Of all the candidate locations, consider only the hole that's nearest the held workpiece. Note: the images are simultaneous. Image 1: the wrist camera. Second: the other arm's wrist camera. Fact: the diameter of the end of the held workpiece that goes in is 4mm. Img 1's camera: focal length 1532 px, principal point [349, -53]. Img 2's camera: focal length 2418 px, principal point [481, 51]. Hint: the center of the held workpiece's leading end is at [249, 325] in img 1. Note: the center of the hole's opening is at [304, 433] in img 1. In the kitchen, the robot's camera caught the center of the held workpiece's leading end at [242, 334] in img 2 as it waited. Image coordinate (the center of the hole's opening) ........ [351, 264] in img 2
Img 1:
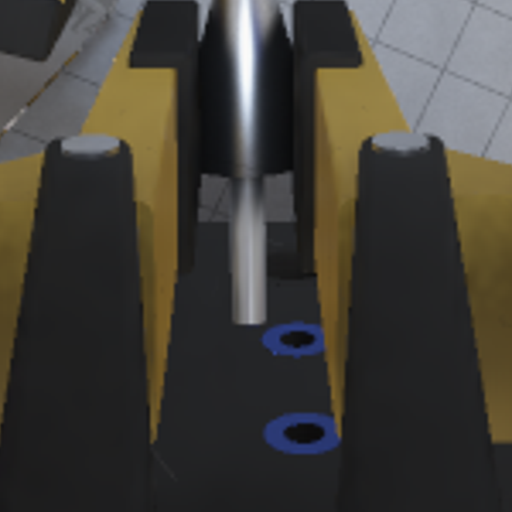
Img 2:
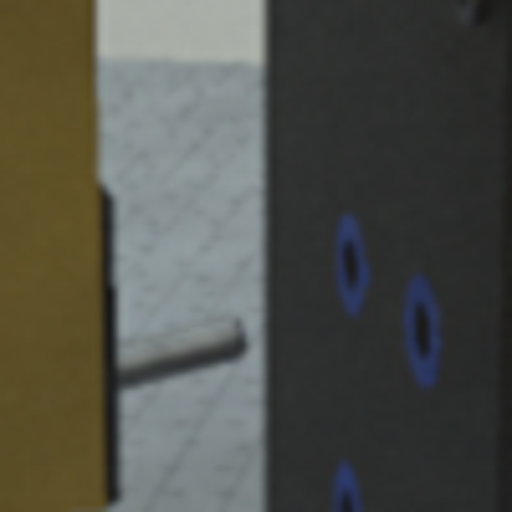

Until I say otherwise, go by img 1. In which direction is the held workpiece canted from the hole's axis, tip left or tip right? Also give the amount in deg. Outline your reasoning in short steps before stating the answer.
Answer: Tip at [249, 325]
30 mm back along its center line: [245, 65]
If it were straight, that would be at [249, 75]
The difference has a component of 4.5 px left
At about 8.85 px/mm, that's 4.5 / 8.85 = 0.5 mm
Its tail end leans asin(0.5 / 30) = 1° that way, so its tip points right
=> 1 deg right
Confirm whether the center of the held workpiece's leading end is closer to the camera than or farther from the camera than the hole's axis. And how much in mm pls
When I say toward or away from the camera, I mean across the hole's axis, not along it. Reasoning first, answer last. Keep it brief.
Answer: Img 1: tip at [249, 325], hole at [304, 433]
Img 2: tip at [242, 334], hole at [351, 264]
Let g be the gap along the axis, d the offset away from img 1's camera, and s the offset to the right in img 1
s ≈ -6.4 mm
In img 1 it looks 11.9 mm out along the axis: 0.87 g + 0.49 d + 0.01 s = 11.9
In img 2 it looks 5.4 mm across the axis (down is positive): 0.96 d - 0.29 s = 5.4
Solving: g = 11.7 mm, d = 3.7 mm
=> 3.7 mm farther
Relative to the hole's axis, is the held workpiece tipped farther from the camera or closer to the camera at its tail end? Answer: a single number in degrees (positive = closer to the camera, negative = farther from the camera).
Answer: -11
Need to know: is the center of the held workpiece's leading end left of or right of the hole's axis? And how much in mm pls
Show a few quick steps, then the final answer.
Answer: Tip at [249, 325], hole at [304, 433]
Gap along the axis ≈ 11.6 mm
Pushed straight in, it lands at [249, 417]
Its miss has a component of 55.2 px left
Scale that way ≈ 8.65 px/mm
Offset = 55.2 / 8.65 = 6.4 mm
=> 6.4 mm left
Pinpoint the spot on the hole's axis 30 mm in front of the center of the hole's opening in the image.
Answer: [306, 185]
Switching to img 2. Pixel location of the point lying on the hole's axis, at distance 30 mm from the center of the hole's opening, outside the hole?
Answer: [18, 287]
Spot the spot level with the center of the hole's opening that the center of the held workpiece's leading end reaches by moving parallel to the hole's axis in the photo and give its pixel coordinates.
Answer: [369, 325]
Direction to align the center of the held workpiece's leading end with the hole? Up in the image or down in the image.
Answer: up
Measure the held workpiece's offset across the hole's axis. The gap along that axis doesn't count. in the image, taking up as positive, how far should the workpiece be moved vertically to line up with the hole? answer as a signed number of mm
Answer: +5.5 mm
